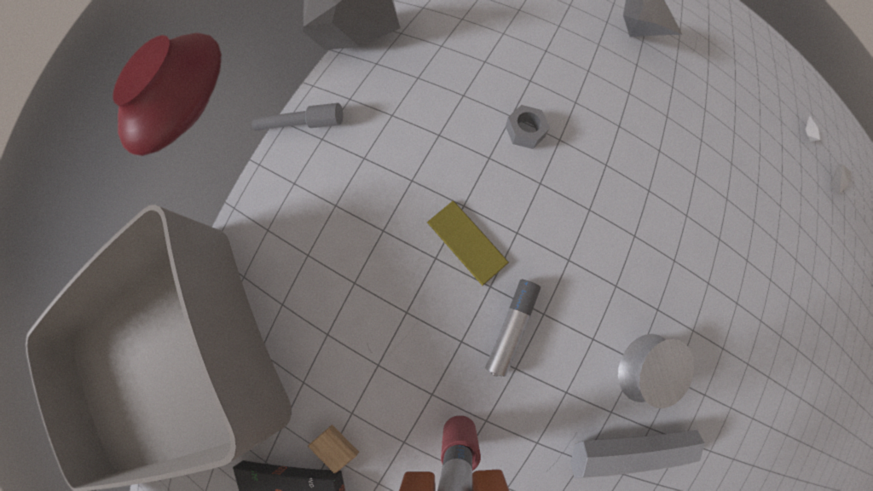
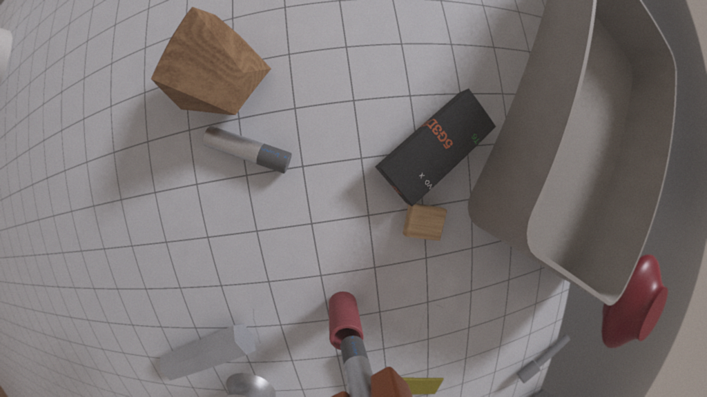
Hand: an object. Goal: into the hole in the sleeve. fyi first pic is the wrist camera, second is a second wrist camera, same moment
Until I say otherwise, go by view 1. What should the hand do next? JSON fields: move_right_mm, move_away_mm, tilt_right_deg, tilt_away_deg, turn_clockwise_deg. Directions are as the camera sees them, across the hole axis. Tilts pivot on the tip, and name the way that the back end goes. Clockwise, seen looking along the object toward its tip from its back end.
{"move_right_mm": 1.0, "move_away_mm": 2.2, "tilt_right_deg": 2, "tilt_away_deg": 2, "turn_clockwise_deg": 0}
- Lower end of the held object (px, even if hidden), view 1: (458, 456)
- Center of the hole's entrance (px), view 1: (460, 458)
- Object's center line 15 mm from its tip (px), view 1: (456, 472)
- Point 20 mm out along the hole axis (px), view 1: (461, 482)
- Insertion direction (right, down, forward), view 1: [0.05, 0.18, 0.98]
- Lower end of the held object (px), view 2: (351, 344)
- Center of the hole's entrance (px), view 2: (346, 338)
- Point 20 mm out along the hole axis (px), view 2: (350, 368)
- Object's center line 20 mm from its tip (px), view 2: (359, 374)
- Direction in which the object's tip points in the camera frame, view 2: [-0.15, -0.16, 0.98]
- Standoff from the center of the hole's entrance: 2.9 mm
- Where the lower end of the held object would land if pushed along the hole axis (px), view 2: (351, 340)
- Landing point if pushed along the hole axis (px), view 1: (458, 453)
